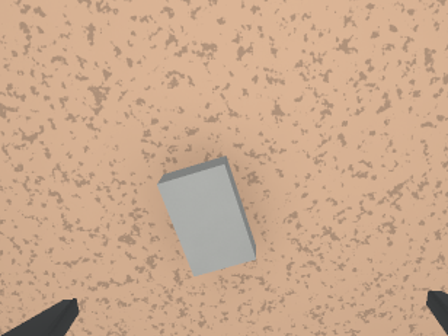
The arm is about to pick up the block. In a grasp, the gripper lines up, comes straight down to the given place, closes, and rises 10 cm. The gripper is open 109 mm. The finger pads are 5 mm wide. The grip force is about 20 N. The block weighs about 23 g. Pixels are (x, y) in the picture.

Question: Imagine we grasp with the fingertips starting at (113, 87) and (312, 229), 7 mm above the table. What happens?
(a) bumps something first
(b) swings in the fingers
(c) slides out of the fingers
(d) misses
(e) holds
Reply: c
